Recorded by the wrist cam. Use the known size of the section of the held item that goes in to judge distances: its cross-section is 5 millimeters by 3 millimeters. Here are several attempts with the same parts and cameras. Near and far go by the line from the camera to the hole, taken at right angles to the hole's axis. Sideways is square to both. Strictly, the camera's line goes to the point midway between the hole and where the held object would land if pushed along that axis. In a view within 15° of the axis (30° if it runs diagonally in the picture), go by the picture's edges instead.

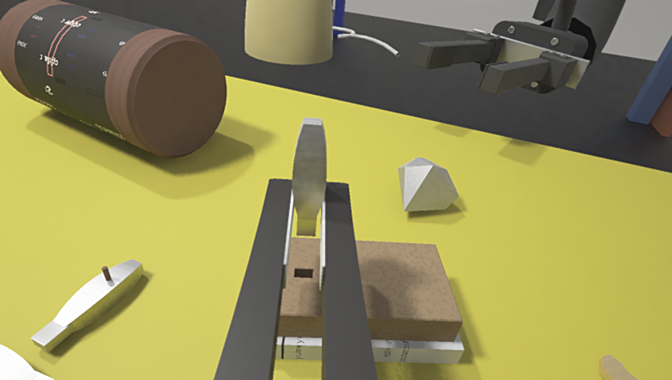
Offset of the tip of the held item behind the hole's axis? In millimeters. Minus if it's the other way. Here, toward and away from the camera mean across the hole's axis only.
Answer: 0
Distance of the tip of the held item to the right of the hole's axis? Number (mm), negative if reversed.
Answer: 0
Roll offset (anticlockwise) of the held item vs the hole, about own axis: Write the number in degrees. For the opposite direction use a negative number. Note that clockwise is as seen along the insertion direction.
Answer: 0
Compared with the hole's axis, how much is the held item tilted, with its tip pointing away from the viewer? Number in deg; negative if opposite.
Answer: 0
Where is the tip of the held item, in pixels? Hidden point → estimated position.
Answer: (306, 232)
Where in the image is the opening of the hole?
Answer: (303, 272)
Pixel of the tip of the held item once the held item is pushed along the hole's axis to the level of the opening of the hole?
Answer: (303, 272)

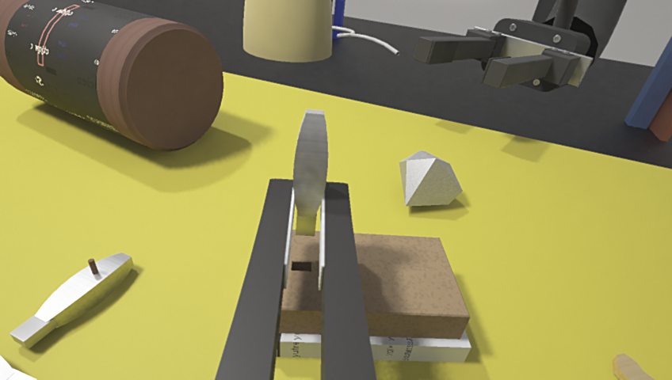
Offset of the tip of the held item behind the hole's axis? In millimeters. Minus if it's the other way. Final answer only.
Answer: 1
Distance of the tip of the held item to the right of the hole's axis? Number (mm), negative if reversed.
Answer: 0
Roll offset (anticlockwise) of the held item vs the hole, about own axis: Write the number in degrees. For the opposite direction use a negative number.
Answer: 0
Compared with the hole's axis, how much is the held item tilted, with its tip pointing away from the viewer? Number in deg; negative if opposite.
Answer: -8
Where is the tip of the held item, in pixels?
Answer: (305, 232)
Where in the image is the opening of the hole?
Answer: (301, 266)
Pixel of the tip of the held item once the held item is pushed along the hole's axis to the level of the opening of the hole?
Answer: (303, 262)

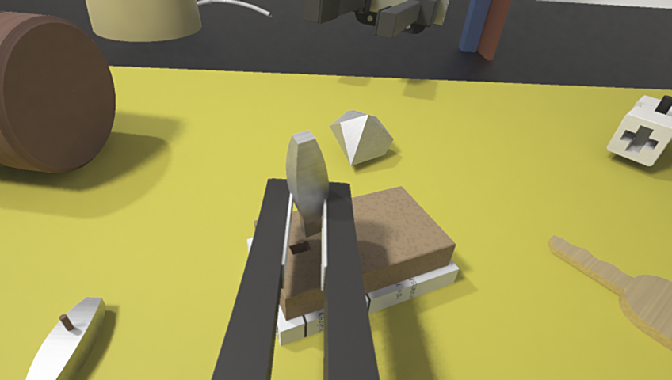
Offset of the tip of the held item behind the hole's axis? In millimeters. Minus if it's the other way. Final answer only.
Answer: 1
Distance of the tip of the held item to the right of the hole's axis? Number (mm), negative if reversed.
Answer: 3
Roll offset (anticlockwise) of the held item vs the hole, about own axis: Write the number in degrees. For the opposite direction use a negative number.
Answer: 3
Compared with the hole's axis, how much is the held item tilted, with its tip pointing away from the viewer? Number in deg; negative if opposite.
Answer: 8
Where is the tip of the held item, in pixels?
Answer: (311, 231)
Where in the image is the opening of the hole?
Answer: (300, 247)
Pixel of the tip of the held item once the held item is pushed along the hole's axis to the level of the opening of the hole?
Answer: (311, 244)

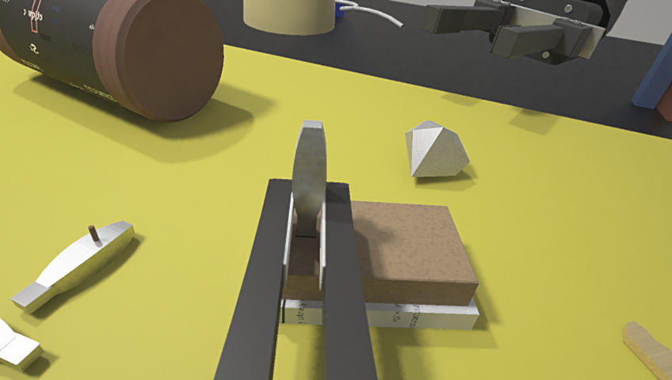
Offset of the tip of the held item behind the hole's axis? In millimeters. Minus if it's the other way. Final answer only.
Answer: 0
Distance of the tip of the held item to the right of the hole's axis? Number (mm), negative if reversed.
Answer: 0
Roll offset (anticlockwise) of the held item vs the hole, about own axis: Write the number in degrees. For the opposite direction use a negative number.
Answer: 0
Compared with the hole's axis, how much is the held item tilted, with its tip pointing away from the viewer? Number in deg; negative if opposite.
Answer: 0
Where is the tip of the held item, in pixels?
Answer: (306, 232)
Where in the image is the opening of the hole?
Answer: (306, 232)
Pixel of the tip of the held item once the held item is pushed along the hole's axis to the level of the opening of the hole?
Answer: (306, 232)

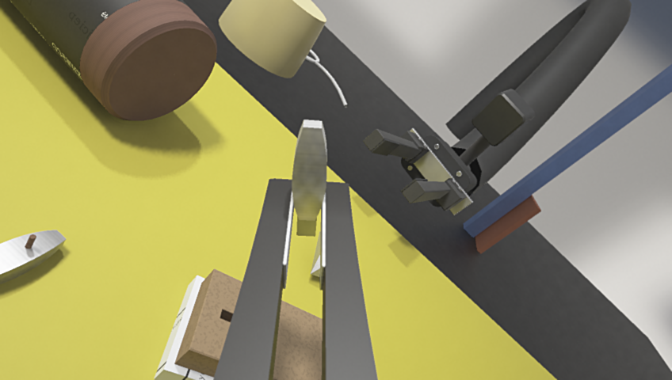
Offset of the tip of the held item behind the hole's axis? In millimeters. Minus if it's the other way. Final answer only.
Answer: -1
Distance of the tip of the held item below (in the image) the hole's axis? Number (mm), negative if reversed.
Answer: -2
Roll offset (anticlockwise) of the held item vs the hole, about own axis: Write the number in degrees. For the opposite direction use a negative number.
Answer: 0
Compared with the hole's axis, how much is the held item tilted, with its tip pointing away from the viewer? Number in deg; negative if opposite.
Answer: 19
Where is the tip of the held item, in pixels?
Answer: (306, 232)
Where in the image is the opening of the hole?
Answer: (228, 316)
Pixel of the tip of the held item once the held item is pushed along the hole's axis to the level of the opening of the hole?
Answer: (223, 313)

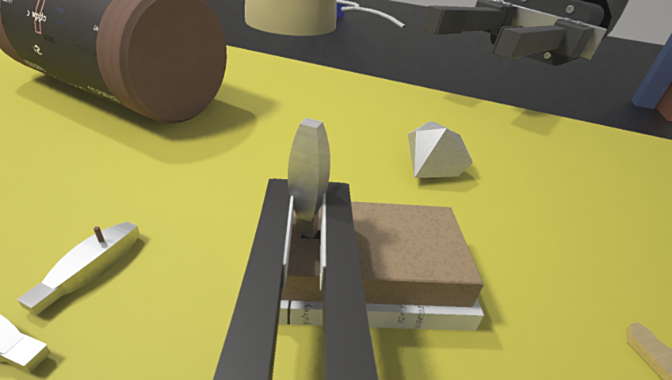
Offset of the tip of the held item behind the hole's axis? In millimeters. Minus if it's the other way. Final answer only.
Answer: 0
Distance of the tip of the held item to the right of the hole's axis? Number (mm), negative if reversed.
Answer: -1
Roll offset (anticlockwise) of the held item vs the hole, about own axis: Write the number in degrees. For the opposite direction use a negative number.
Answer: -24
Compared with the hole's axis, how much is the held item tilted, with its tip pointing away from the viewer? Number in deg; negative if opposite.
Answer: -1
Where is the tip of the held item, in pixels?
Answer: (306, 232)
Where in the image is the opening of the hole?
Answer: (311, 233)
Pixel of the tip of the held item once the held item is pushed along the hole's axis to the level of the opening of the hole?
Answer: (306, 234)

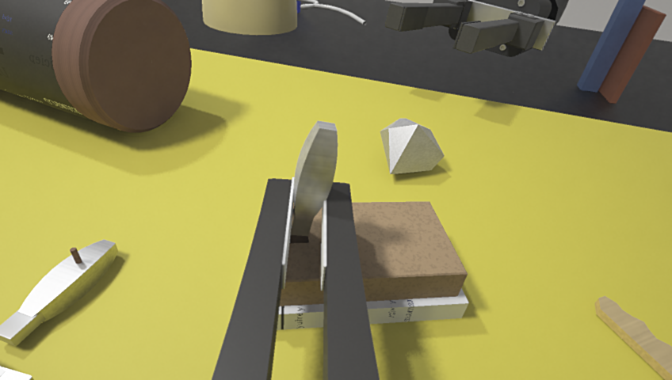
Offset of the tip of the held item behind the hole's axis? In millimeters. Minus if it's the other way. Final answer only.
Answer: 0
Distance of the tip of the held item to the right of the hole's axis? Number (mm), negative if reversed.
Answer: 0
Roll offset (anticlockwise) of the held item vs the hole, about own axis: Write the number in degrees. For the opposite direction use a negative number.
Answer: 1
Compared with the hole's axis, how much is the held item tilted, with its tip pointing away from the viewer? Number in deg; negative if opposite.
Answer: 0
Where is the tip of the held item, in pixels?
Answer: (298, 231)
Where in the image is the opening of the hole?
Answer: (298, 238)
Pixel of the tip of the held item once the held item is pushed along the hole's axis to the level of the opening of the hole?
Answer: (298, 238)

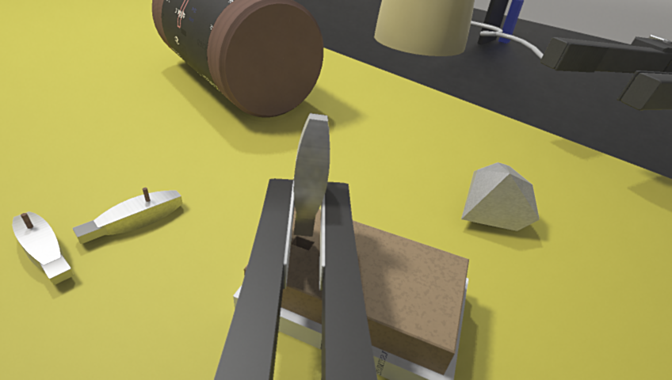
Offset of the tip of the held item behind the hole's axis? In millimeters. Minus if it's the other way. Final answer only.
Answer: 0
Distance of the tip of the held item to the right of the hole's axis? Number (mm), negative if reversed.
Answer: 0
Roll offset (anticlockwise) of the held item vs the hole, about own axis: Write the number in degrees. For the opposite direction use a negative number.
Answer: 23
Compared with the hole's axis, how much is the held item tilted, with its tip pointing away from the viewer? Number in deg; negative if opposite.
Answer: -6
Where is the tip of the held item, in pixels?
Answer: (303, 232)
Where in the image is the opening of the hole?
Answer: (302, 242)
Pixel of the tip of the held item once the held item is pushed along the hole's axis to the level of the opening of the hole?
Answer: (302, 243)
